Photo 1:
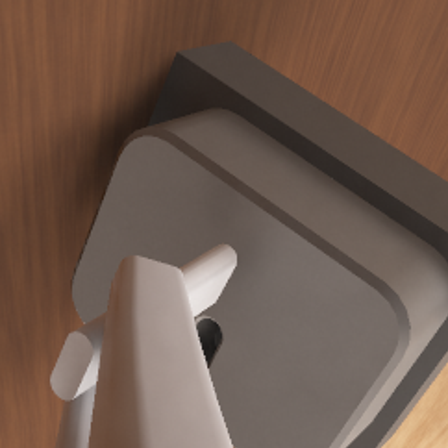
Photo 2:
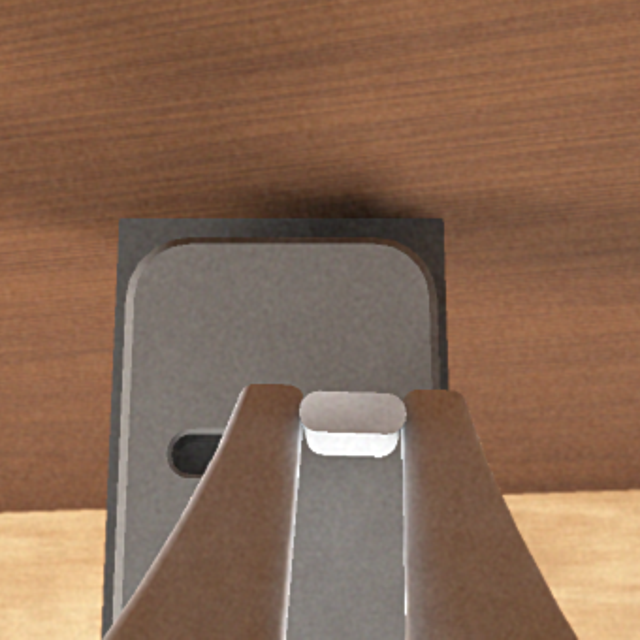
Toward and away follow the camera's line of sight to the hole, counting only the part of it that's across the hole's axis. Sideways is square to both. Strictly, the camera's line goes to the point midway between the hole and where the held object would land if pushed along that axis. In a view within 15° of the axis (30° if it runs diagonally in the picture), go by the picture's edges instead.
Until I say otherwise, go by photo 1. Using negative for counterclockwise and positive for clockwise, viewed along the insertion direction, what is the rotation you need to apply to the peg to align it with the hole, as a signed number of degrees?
-2°

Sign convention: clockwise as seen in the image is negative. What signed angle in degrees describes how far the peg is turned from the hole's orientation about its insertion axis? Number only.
-2

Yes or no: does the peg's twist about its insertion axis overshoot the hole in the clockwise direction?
Yes

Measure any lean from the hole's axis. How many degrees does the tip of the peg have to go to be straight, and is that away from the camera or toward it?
2°, away from the camera

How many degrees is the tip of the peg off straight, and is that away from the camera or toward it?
2°, toward the camera

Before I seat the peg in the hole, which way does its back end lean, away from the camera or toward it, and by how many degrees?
Away from the camera, by 2 degrees.

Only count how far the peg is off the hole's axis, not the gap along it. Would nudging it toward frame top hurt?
Yes

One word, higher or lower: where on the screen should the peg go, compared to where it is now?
lower

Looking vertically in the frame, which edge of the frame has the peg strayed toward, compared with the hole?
The top edge

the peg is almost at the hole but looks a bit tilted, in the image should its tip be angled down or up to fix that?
its tip should be angled down.

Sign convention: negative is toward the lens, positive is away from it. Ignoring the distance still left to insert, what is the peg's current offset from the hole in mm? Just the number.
-13

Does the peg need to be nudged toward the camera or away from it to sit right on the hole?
Away from it

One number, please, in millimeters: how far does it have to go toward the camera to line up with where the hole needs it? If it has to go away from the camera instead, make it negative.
-13 mm
